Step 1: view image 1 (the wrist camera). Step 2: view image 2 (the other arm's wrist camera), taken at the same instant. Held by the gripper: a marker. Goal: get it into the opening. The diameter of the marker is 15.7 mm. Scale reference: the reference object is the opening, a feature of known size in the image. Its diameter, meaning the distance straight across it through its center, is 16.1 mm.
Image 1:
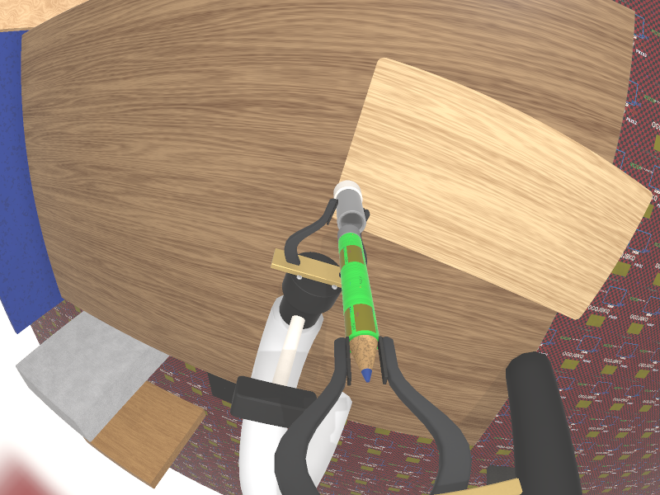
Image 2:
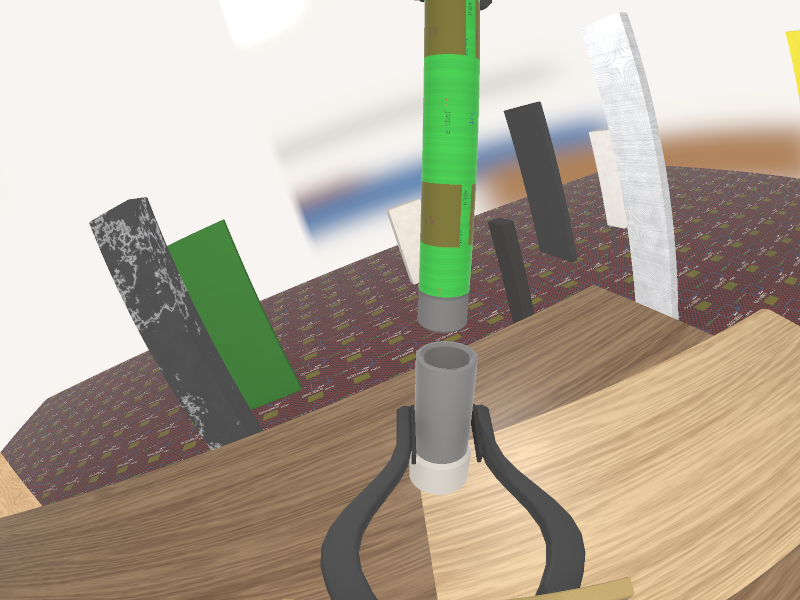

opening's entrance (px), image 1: (351, 223)
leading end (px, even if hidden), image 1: (348, 233)
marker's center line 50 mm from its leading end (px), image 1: (354, 278)
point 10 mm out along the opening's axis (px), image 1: (352, 230)
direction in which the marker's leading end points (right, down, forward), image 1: [-0.02, -0.54, 0.84]
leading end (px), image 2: (442, 323)
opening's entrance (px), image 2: (447, 354)
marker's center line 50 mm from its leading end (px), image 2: (449, 163)
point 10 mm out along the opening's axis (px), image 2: (448, 328)
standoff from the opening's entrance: 12.8 mm
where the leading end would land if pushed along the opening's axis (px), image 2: (440, 358)
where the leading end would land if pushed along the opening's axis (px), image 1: (347, 225)
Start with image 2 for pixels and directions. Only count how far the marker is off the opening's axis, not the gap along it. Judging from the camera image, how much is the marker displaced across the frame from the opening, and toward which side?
2.2 mm toward the left
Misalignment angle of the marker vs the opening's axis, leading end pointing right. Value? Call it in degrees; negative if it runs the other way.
-1
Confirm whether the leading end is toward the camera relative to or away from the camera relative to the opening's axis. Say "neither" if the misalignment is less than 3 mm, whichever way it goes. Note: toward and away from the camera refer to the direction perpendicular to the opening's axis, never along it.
neither
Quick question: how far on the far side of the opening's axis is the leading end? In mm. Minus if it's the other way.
-2.4
